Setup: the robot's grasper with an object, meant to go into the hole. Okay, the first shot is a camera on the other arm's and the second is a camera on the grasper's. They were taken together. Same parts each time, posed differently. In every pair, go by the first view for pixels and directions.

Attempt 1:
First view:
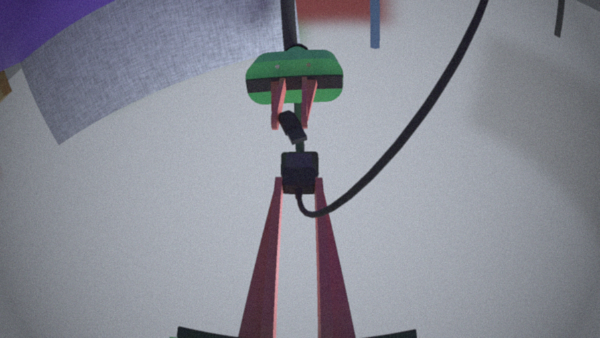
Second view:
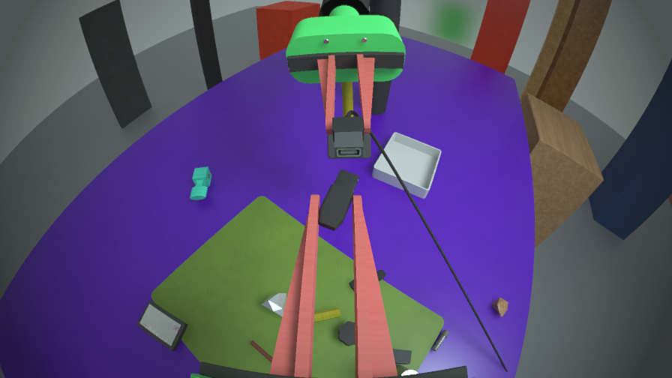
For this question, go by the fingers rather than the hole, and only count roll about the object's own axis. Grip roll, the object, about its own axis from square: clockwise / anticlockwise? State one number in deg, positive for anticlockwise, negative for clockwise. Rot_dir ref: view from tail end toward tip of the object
-3
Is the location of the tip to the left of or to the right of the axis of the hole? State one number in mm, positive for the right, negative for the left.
+0.2
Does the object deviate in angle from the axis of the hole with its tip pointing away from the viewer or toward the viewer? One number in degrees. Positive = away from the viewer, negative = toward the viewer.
0
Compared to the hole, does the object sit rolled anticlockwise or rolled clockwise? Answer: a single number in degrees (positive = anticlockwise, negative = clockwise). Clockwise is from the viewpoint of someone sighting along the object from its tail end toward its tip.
-8
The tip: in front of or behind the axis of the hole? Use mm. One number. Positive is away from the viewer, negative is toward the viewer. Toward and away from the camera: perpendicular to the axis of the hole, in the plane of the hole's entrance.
-5.7
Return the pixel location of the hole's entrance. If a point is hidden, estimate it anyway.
(299, 158)
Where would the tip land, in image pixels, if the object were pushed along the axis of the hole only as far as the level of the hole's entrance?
(299, 152)

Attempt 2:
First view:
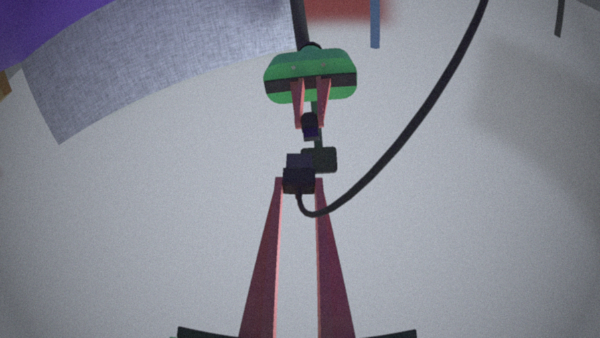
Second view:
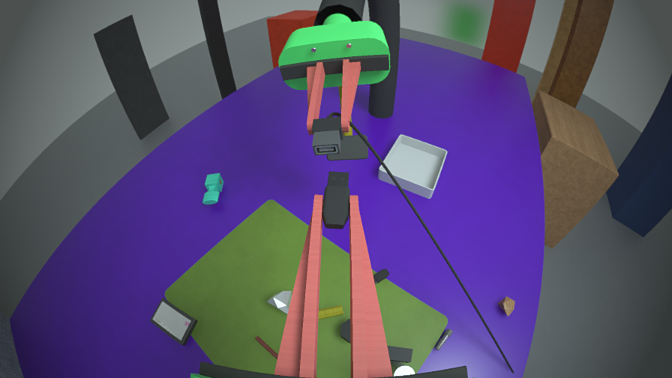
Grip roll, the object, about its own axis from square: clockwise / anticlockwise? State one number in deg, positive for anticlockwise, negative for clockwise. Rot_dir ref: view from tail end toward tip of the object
0
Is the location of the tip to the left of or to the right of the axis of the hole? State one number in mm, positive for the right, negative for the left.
+9.1
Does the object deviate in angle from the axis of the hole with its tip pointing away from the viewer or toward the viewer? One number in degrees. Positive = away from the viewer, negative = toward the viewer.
-3
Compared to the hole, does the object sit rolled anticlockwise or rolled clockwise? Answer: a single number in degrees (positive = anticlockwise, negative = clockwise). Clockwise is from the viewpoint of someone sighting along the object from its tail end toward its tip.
-8
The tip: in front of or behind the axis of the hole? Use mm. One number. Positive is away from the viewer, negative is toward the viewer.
+1.1
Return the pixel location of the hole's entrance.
(299, 158)
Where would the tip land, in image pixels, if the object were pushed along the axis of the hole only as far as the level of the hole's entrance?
(312, 159)

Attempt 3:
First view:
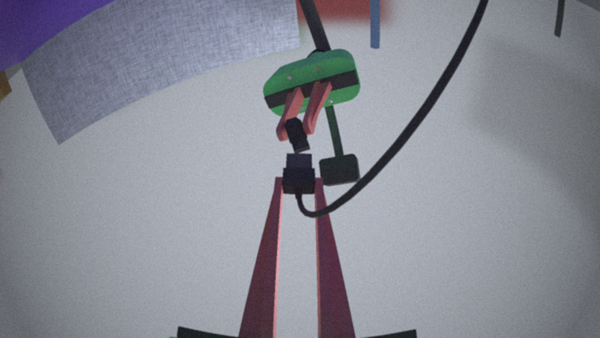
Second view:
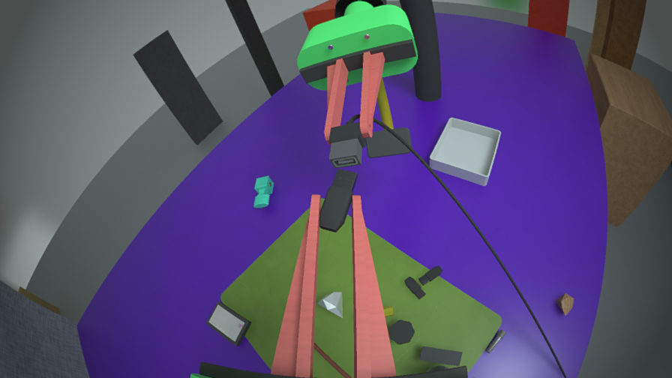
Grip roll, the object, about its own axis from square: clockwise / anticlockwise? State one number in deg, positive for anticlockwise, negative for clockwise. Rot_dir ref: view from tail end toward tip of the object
+12
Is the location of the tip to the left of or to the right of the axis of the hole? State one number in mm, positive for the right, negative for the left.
+2.1
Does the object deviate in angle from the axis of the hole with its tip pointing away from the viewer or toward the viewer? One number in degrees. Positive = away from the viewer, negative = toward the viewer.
+1
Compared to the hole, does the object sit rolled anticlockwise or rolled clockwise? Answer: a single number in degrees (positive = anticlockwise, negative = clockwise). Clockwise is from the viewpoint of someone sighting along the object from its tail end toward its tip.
-12
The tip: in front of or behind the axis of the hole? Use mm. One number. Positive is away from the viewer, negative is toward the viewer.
-1.0
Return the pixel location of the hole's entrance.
(299, 158)
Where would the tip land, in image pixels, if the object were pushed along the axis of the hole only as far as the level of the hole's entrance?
(302, 157)

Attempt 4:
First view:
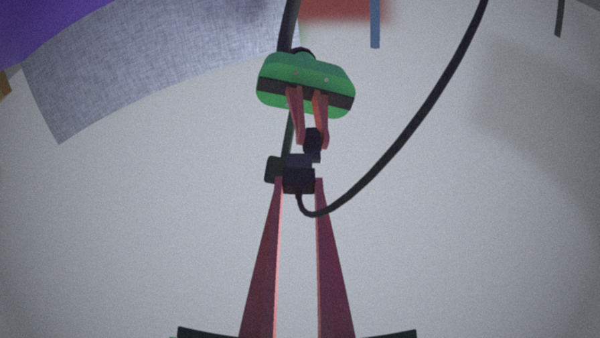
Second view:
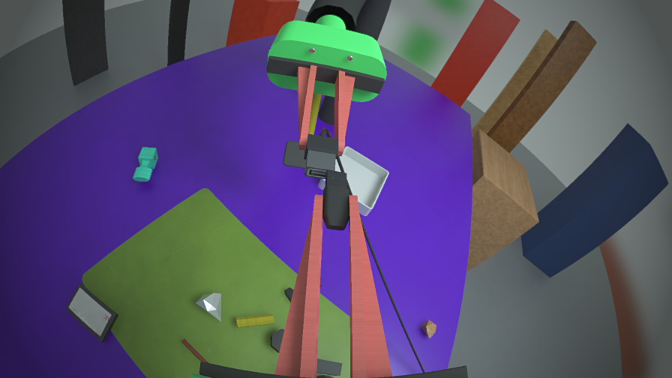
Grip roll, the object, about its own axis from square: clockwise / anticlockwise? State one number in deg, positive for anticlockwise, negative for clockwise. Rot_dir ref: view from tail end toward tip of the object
-16
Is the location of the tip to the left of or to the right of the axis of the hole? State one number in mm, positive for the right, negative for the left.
+9.3
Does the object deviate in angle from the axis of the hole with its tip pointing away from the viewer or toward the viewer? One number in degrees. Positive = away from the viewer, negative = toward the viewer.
0
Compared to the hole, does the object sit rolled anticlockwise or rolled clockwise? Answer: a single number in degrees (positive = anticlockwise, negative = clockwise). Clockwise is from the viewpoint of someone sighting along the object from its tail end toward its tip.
-3
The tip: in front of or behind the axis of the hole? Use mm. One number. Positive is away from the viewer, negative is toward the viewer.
+3.5
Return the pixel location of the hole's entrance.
(299, 158)
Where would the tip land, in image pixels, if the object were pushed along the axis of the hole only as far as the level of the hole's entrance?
(312, 161)

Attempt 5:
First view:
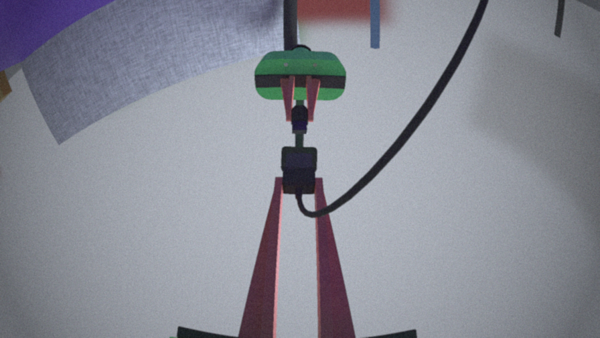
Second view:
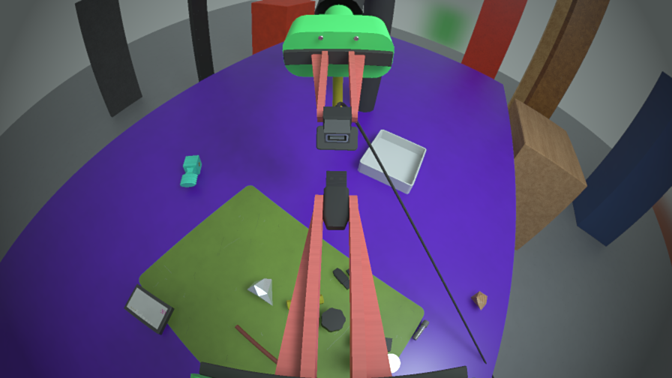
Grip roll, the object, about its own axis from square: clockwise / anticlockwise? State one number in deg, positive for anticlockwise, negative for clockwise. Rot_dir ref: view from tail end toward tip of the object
0
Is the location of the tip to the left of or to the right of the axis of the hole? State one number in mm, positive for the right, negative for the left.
0.0
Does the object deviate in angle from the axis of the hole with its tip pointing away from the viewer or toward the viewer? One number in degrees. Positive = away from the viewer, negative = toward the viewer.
0
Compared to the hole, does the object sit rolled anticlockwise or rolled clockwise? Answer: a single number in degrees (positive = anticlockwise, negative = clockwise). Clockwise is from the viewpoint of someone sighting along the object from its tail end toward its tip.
0
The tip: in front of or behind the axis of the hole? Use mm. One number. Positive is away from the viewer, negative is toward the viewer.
0.0
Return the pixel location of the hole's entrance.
(299, 158)
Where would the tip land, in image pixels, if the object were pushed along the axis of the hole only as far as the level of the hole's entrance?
(299, 158)

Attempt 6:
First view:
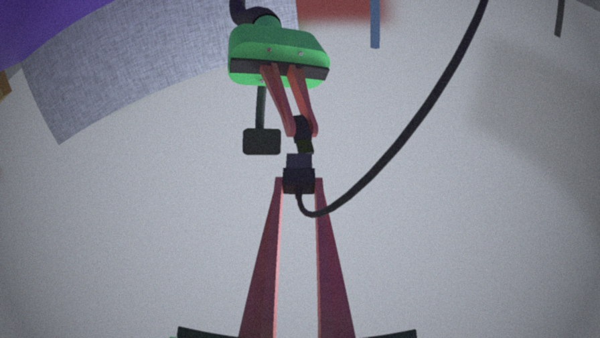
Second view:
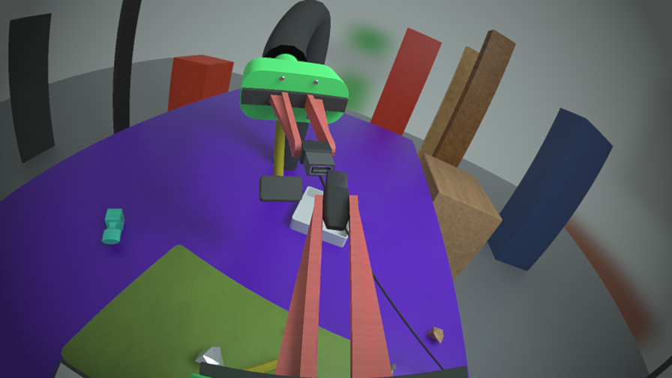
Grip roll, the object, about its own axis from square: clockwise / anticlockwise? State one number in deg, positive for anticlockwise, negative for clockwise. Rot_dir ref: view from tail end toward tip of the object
-16
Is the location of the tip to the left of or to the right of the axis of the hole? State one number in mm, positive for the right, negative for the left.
+5.3
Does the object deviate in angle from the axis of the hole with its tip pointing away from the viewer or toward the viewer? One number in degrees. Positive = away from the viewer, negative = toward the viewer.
+17
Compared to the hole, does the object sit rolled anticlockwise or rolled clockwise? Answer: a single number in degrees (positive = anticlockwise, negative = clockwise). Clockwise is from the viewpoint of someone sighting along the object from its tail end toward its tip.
0
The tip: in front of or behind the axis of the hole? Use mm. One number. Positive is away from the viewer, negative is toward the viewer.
+7.3
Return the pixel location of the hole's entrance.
(299, 158)
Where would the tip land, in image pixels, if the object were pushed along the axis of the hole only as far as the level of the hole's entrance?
(306, 165)
